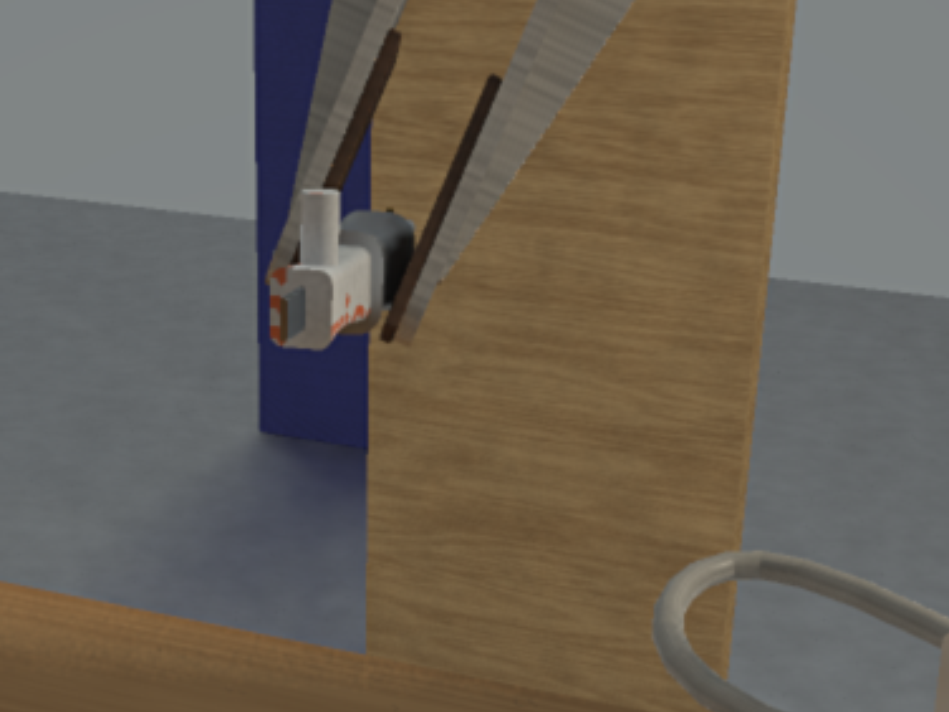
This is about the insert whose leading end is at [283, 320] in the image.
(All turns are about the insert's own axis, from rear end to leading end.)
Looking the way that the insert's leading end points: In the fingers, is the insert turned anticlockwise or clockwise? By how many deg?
Clockwise, 21 deg
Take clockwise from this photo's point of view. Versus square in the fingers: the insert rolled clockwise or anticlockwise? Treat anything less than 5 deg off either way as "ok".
Anticlockwise
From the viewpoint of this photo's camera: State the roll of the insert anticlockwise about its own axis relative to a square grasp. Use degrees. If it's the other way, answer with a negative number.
21
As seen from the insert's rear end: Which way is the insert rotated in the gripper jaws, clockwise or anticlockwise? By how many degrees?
Clockwise, 21 deg
